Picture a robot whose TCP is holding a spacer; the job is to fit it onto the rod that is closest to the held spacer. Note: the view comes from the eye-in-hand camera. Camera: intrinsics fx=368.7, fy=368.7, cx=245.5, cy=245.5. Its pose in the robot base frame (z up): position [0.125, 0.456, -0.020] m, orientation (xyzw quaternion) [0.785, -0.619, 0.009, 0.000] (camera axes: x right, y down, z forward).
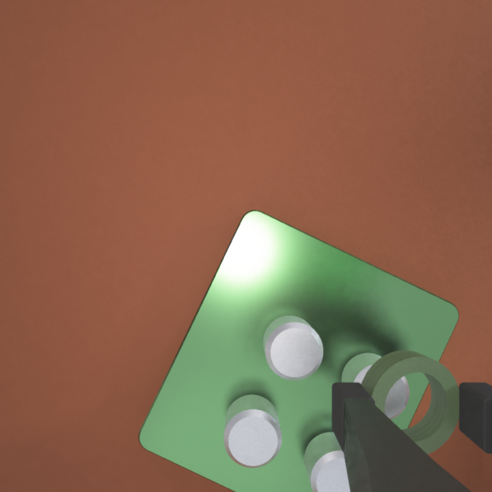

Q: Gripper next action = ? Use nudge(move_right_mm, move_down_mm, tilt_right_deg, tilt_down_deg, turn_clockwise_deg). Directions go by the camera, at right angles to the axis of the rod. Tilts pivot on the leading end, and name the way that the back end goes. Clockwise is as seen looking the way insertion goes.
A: nudge(-3.7, 2.8, -9, -1, 0)

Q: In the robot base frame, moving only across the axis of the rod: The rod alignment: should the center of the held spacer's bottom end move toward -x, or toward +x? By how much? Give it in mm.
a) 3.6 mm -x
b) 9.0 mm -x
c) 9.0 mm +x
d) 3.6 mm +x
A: a

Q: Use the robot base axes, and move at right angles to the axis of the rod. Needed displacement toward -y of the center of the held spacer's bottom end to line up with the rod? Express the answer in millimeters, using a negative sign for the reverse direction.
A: -3.0

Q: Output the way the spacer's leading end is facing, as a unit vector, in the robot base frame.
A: [-0.02, 0.15, -0.99]

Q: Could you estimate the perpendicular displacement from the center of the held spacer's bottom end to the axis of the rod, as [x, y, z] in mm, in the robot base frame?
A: [-3.6, 3.0, 0.0]

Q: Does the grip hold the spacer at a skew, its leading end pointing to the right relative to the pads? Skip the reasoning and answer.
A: no

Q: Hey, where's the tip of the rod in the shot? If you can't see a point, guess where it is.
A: (382, 394)

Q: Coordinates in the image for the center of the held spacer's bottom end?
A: (402, 397)

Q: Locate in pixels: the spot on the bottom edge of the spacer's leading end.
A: (401, 443)

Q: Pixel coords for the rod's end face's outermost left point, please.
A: (358, 394)

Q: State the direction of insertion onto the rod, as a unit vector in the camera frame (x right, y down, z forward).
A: [-0.01, 0.01, 1.00]

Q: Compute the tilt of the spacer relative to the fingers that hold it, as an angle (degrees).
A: 10 degrees

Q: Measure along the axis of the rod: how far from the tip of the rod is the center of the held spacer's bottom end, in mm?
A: 9.9 mm

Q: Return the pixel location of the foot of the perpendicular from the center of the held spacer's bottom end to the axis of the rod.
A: (392, 404)

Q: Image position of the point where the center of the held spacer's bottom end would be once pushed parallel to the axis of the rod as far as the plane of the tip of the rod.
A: (391, 387)

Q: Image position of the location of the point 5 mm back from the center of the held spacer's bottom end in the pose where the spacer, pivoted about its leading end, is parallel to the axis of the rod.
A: (408, 402)

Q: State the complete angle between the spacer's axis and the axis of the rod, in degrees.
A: 9 degrees
